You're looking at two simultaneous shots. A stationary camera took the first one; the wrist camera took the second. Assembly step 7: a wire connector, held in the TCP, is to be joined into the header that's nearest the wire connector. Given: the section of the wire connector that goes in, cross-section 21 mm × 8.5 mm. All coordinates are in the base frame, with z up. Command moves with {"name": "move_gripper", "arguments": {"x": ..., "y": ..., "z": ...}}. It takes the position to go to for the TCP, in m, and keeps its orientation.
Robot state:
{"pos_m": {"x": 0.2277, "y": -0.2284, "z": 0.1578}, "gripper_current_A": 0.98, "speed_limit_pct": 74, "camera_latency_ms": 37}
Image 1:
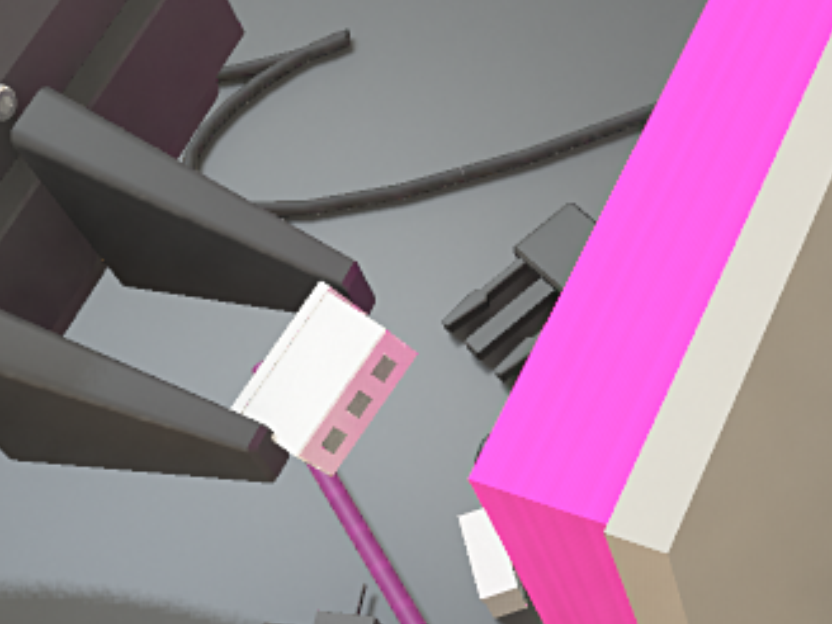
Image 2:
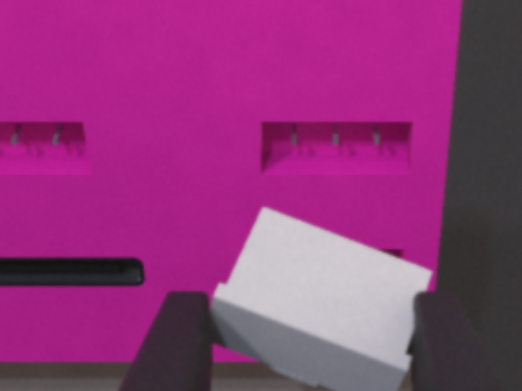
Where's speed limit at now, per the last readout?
74%
